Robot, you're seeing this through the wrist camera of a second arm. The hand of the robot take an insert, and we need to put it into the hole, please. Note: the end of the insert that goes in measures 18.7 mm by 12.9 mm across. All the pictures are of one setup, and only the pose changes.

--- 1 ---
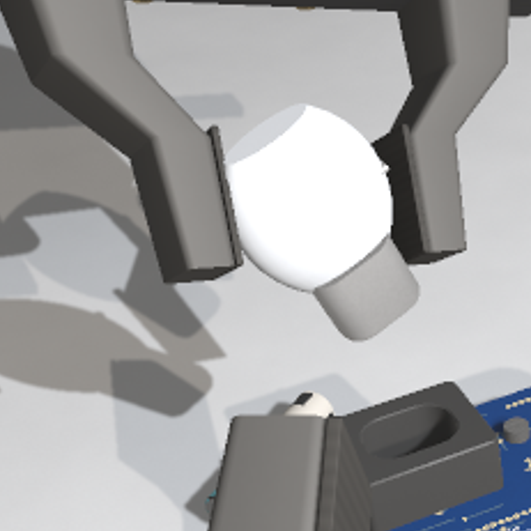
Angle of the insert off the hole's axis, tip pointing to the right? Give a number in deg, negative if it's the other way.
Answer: 19
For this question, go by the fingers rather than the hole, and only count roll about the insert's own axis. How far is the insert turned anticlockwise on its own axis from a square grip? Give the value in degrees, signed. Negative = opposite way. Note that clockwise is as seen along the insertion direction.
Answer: -1
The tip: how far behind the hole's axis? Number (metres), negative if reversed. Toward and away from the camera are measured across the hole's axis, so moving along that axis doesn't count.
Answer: 0.0055
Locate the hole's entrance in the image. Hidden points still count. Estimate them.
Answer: (409, 430)

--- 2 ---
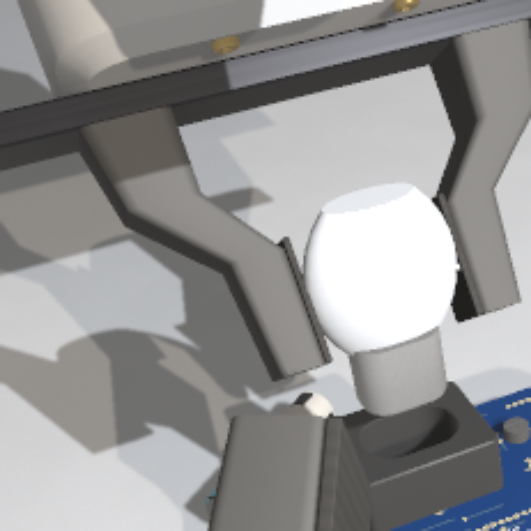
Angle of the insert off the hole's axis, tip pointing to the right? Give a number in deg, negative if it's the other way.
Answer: 0
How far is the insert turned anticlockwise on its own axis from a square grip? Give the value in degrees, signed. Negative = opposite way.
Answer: 0
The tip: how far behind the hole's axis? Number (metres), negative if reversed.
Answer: 0.0000
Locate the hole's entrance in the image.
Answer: (409, 430)

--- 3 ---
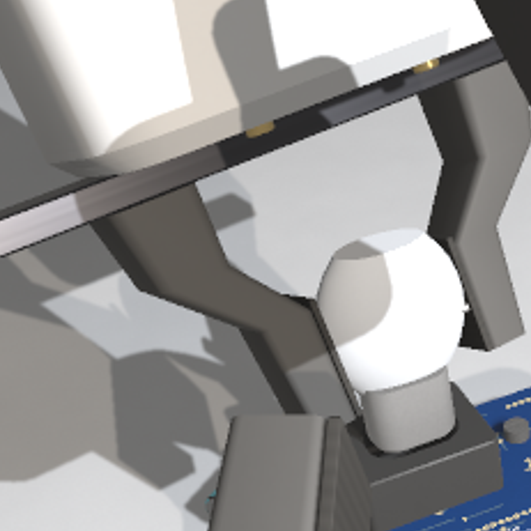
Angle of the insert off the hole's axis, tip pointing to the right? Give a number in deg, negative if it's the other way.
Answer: 0
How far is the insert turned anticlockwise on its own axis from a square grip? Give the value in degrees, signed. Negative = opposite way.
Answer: -10
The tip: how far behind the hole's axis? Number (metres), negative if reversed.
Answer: 0.0002
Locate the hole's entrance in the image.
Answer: (409, 430)

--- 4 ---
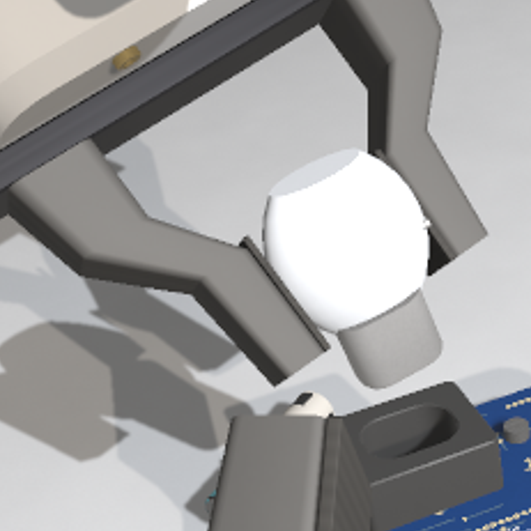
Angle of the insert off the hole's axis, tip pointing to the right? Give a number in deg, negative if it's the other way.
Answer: 12
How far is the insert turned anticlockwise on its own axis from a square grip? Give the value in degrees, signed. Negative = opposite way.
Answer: -12
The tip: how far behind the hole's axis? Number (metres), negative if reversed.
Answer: -0.0023
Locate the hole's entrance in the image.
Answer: (409, 430)

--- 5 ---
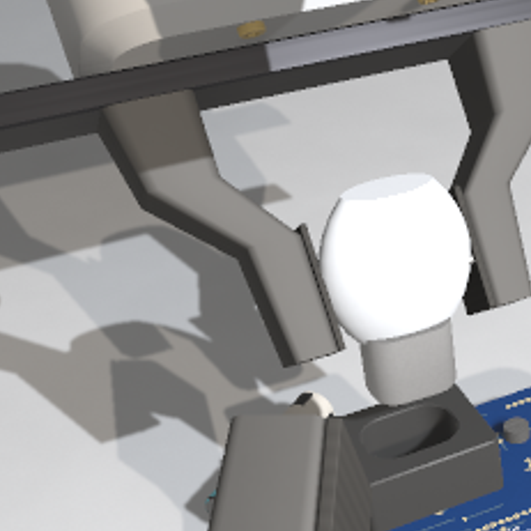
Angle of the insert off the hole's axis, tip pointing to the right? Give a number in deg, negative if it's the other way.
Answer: -2
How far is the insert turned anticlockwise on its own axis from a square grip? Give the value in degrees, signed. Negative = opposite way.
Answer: 0
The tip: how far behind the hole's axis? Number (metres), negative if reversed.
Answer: 0.0019
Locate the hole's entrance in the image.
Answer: (409, 430)

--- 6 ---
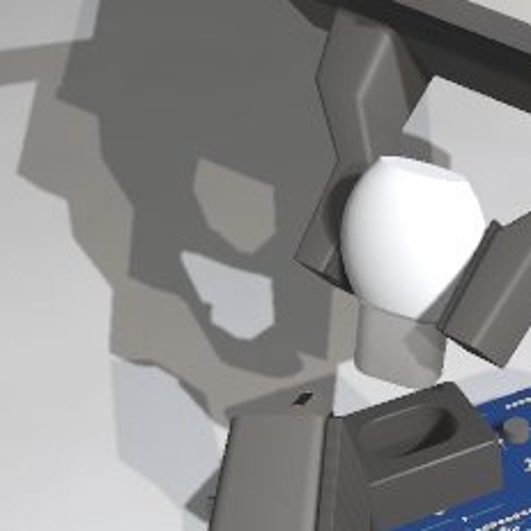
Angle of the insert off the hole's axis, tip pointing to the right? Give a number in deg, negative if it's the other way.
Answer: -15
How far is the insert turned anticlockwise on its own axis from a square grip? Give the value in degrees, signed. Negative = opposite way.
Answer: 18
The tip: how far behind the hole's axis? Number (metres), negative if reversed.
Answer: 0.0099
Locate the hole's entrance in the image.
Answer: (409, 430)

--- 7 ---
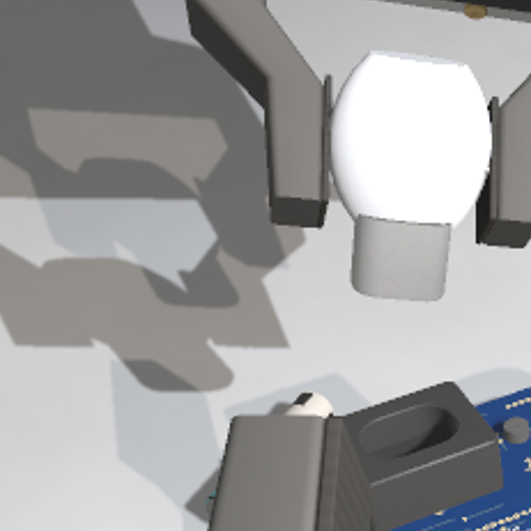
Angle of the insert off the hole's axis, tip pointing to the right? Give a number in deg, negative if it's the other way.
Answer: -14
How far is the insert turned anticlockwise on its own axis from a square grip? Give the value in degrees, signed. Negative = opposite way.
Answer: 0
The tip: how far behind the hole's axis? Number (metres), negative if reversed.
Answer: 0.0050
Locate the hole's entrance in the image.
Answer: (409, 430)

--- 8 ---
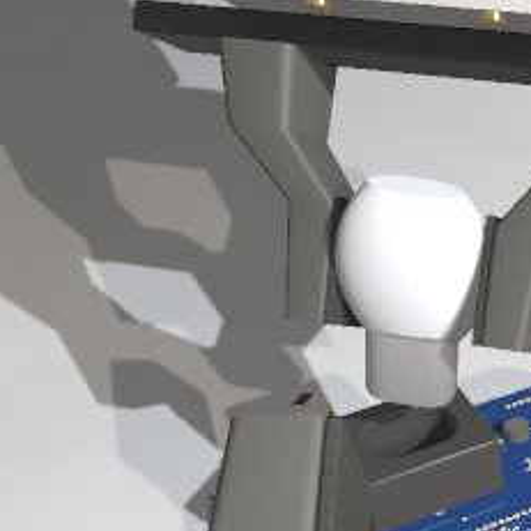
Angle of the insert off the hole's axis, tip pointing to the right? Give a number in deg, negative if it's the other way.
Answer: -9
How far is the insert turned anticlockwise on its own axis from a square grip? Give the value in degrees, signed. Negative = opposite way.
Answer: 11
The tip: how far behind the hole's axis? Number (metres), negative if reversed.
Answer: -0.0012
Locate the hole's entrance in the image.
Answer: (409, 430)
